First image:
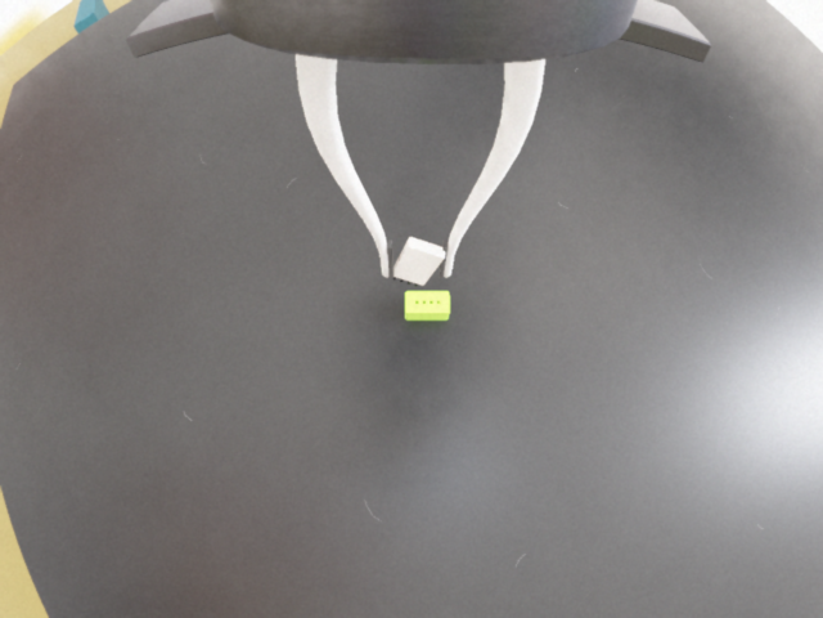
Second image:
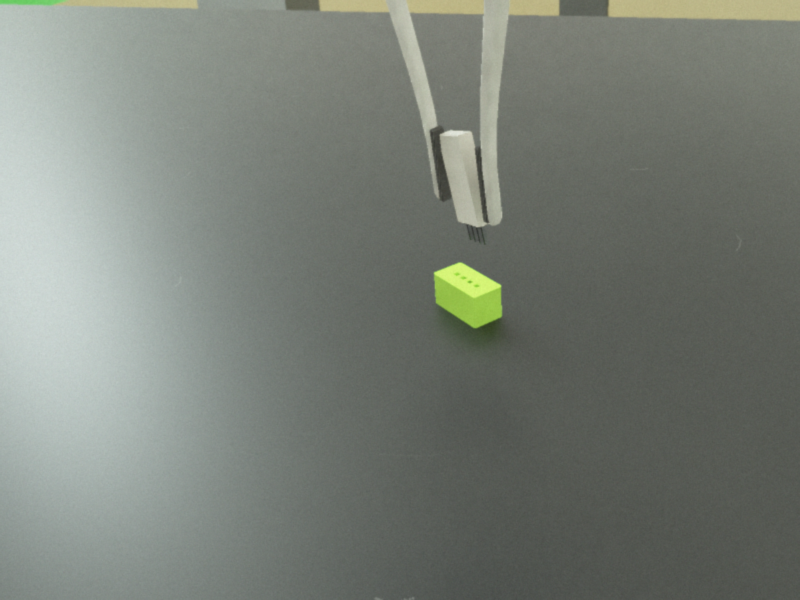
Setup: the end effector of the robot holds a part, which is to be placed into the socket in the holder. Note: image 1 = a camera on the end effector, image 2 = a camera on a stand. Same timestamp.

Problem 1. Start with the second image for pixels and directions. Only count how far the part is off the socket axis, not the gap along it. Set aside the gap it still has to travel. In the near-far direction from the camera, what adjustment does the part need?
Move it farther from the camera.
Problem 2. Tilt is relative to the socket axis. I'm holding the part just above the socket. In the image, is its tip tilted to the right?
Yes
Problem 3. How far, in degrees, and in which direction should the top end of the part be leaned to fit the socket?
11° to the right
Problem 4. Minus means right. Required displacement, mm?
4 mm
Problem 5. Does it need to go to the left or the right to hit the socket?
left
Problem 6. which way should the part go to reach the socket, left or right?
left
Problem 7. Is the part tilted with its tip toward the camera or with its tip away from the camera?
It's tilted 12° with its tip toward the camera.
